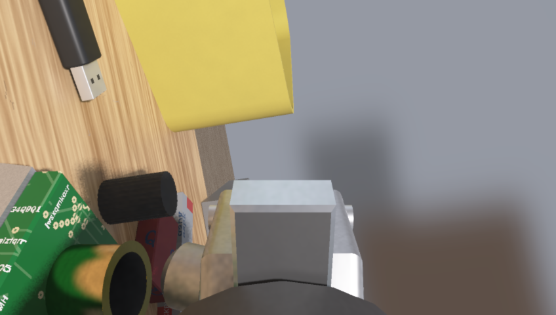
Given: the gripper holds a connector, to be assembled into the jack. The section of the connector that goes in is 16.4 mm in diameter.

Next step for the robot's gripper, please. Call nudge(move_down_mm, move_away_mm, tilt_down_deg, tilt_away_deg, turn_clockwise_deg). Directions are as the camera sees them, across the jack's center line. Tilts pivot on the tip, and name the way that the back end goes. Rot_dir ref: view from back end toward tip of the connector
nudge(3.8, -5.3, -12, 2, 0)
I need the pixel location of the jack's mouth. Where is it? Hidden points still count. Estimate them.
(129, 287)
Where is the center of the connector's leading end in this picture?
(173, 272)
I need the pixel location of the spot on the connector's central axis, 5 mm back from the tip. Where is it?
(190, 277)
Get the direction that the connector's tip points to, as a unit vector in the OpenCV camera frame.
[-0.94, -0.15, 0.30]
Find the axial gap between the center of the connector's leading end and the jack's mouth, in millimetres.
8.7 mm
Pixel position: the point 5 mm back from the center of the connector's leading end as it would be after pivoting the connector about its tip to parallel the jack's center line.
(191, 273)
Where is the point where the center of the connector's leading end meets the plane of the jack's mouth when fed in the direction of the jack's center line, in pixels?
(141, 272)
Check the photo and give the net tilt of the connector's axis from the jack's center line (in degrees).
12°
